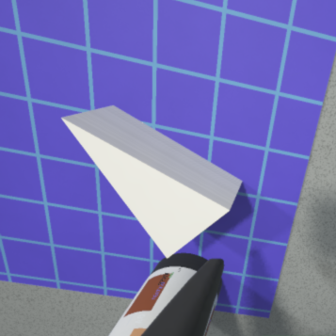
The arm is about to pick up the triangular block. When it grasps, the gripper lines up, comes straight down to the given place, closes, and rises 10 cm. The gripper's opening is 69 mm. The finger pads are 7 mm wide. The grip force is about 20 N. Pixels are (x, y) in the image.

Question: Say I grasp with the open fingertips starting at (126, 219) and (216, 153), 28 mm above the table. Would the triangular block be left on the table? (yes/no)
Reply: no
